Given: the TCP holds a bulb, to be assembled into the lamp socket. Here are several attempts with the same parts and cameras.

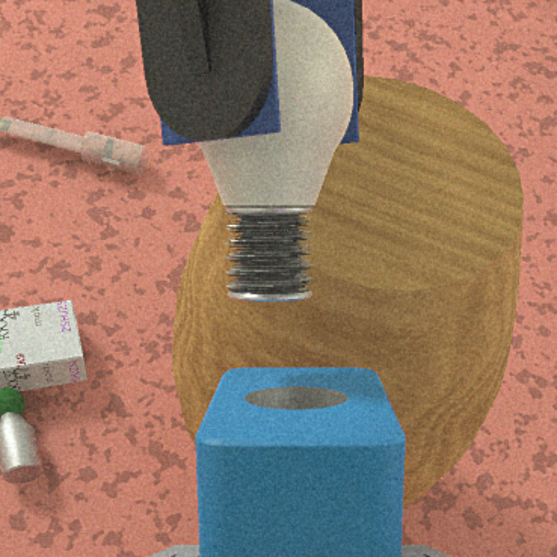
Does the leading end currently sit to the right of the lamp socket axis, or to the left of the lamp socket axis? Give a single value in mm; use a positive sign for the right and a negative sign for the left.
-4

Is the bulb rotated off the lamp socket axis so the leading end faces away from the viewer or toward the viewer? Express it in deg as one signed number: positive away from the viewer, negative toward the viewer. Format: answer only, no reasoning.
0

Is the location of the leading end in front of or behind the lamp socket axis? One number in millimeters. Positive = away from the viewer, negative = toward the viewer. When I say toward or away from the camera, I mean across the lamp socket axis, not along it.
12

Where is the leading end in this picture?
x=270, y=297

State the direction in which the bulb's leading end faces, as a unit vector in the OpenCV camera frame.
[0.00, 0.96, 0.28]

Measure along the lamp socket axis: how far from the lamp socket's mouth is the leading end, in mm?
14 mm

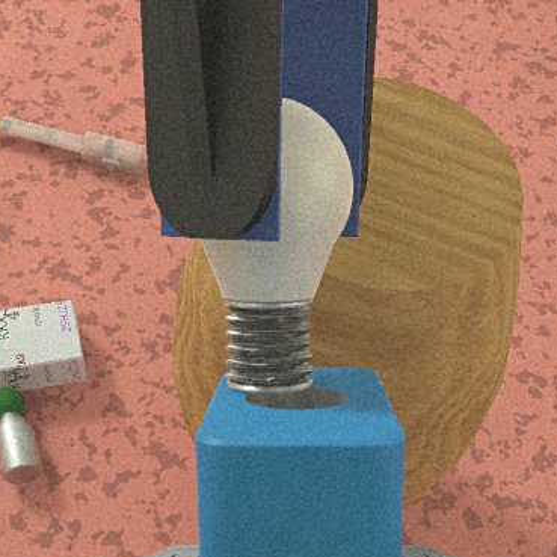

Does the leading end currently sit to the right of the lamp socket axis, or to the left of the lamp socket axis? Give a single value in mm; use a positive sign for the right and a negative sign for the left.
-4

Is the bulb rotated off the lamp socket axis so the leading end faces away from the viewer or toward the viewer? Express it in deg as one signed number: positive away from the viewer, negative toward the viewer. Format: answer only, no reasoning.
0

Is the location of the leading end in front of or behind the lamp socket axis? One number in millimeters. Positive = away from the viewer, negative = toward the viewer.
8

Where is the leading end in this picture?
x=269, y=385

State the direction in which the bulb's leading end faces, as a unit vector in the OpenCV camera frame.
[0.00, 0.96, 0.28]

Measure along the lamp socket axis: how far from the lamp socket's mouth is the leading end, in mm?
0 mm
